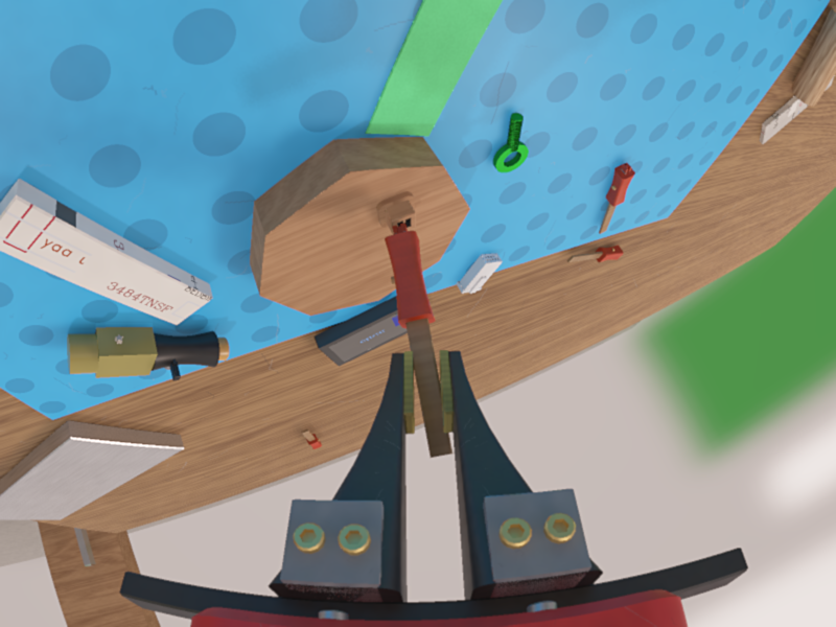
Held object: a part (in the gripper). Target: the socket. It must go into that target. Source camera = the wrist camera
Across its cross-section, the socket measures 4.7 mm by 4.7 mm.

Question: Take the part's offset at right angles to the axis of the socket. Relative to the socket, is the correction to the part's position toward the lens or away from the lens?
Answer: Away from the lens

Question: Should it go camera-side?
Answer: No.

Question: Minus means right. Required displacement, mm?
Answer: -1.7 mm

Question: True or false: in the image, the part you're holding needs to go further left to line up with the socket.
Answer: False

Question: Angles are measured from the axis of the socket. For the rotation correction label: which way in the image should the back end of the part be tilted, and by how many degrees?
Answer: Right, 16°

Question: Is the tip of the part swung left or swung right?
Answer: It's swung right.

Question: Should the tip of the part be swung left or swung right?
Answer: It should be swung left.
